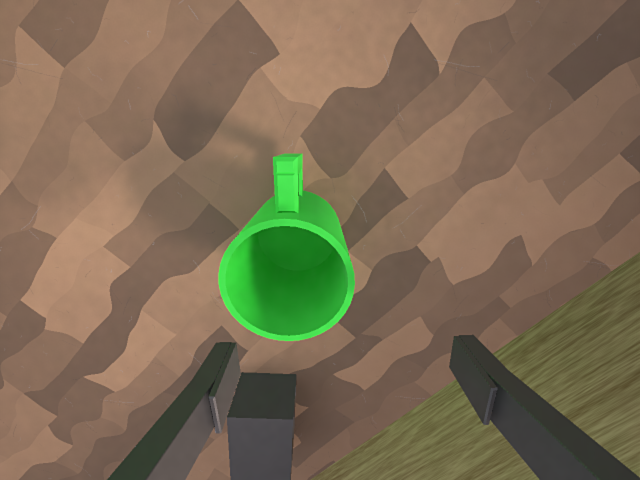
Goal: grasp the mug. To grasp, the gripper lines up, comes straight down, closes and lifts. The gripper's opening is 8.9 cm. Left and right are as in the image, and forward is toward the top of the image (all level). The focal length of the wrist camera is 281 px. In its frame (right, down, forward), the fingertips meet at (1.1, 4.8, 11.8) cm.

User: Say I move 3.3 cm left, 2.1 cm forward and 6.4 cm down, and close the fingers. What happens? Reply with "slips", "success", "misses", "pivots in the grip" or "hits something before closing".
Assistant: success

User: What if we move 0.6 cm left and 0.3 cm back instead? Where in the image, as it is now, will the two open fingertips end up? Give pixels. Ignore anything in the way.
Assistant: (226, 364) and (436, 357)

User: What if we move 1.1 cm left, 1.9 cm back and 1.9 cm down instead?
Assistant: (231, 360) and (407, 355)

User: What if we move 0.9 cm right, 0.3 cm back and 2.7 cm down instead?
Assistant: (270, 323) and (443, 318)

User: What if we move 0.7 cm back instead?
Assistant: (240, 370) and (448, 364)

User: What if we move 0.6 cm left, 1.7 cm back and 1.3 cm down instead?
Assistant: (236, 367) and (420, 361)

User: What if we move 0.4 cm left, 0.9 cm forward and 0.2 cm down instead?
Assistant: (227, 337) and (442, 331)

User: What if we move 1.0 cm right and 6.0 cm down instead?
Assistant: (280, 287) and (422, 283)

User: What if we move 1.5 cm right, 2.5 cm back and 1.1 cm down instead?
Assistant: (280, 383) and (463, 377)
